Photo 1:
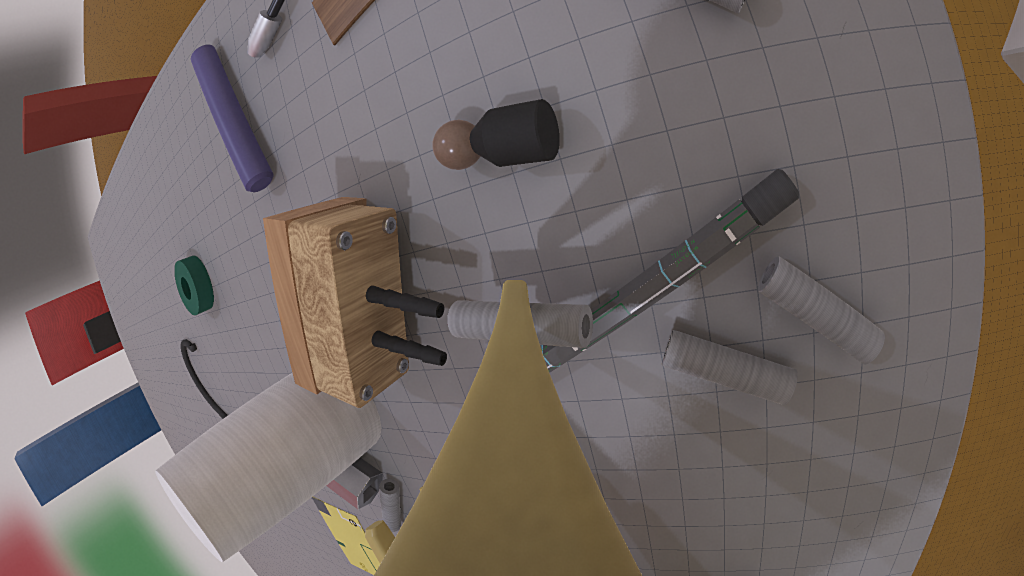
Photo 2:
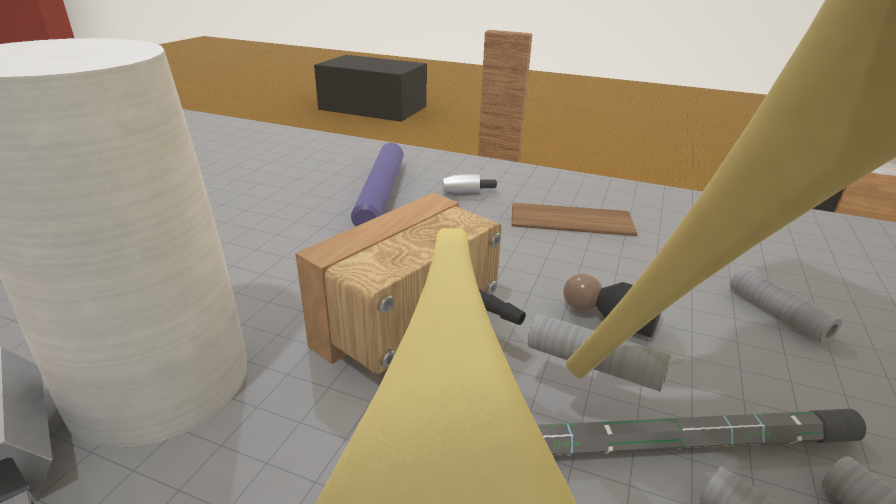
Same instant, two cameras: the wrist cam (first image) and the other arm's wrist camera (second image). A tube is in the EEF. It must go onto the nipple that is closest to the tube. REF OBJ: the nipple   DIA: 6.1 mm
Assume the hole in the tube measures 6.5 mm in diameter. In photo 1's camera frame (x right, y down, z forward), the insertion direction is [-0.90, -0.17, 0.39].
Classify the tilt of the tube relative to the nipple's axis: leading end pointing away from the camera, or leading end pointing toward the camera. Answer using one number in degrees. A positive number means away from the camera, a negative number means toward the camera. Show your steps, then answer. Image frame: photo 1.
Leading end at (458, 318)
30 mm back along its center line: (546, 324)
If it were straight, that would be at (548, 339)
The difference has a component of 4.1 px toward the camera
At about 1.08 px/mm, that's 4.1 / 1.08 = 3.8 mm
Its tail end leans asin(3.8 / 30) = 7° that way, so its leading end points away from the camera
So: 7

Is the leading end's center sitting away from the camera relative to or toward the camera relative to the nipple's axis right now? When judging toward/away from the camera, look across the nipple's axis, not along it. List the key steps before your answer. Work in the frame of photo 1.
Photo 1: leading end at (458, 318), nipple at (440, 310)
Photo 2: leading end at (534, 330), nipple at (521, 318)
Let g be the gap along the axis, d the offset away from photo 1's camera, and s the offset downward in photo 1
s ≈ 1.2 mm
In photo 1 it looks 6.0 mm out along the axis: 0.85 g + 0.53 d = 6.0
In photo 2 it looks 1.7 mm across the axis (down is positive): 0.98 d + 0.19 s = 1.7
Solving: g = 6.1 mm, d = 1.5 mm
So: Away
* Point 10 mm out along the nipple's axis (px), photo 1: (467, 317)
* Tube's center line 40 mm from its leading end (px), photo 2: (660, 371)
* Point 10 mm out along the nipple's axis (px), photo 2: (547, 331)
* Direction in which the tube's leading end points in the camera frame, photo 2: [-0.86, -0.24, 0.45]
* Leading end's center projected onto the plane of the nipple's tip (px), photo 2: (518, 322)
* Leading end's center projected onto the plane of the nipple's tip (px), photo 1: (441, 314)
